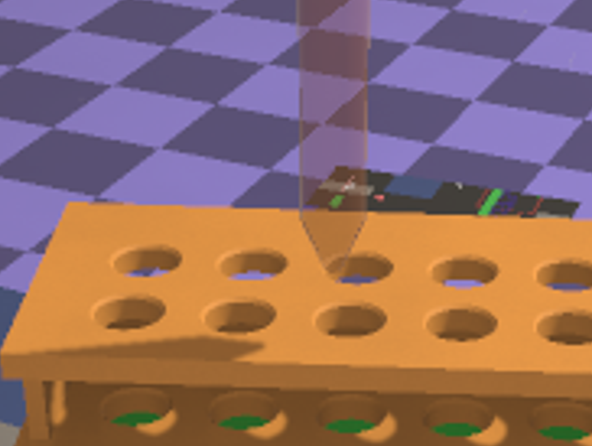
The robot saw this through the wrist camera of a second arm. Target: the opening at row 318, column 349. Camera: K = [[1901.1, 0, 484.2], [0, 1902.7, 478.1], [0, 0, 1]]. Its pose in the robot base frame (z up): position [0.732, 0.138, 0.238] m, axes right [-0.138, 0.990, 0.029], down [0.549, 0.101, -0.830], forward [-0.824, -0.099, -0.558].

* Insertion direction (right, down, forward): [-0.03, 0.83, 0.56]
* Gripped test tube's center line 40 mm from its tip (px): (333, 8)
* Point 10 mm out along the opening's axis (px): (348, 260)
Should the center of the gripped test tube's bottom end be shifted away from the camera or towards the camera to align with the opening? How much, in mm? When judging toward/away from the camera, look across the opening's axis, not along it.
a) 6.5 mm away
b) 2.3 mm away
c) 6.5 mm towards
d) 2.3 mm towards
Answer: a
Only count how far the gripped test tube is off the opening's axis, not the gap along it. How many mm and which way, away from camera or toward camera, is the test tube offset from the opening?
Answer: 6.5 mm toward the camera.
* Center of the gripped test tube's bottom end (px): (332, 268)
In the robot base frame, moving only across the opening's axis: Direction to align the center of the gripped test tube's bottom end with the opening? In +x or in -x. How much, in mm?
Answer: -x, 6.8 mm
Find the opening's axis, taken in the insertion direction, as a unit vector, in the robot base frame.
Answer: [0.00, 0.00, -1.00]
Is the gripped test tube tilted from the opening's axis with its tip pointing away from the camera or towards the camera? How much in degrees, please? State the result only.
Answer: Away, 2 degrees
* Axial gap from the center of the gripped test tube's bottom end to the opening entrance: 12.0 mm
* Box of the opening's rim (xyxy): [315, 302, 382, 335]
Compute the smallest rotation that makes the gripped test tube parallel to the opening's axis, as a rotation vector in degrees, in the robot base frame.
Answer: [1, -2, 0]
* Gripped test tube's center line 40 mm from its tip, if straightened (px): (328, 4)
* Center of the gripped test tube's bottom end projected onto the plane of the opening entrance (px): (334, 339)
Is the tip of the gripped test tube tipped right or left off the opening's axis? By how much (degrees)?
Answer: Left, 1 degree
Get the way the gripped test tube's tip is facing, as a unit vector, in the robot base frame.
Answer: [-0.03, -0.02, -1.00]
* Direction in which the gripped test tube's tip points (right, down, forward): [-0.05, 0.81, 0.58]
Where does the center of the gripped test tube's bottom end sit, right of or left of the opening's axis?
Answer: Left
